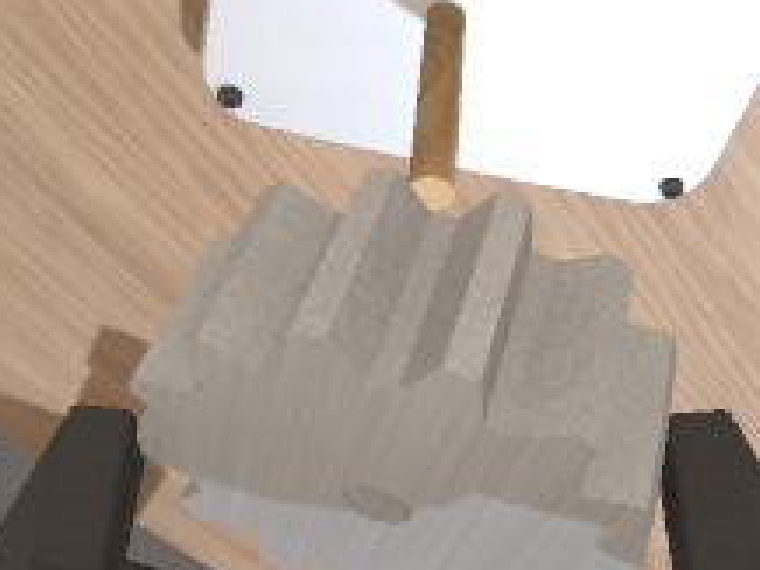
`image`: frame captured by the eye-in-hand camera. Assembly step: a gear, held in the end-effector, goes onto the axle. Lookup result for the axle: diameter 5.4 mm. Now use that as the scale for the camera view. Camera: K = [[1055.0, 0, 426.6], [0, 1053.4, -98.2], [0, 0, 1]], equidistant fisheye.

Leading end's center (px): (433, 347)
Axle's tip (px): (431, 193)
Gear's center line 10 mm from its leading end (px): (403, 433)
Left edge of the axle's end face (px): (406, 191)
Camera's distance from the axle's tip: 11.9 cm
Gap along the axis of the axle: 25 mm
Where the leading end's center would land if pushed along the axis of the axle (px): (446, 164)

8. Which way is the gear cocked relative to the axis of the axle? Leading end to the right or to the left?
Right

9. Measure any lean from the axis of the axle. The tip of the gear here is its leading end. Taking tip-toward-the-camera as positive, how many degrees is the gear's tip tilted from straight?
-2 degrees

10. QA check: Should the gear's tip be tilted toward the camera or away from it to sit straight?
The tip should be tilted 2° toward the camera.

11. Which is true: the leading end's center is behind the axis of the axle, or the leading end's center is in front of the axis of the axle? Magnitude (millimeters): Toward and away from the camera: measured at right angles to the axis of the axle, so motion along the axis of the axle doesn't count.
5 mm in front
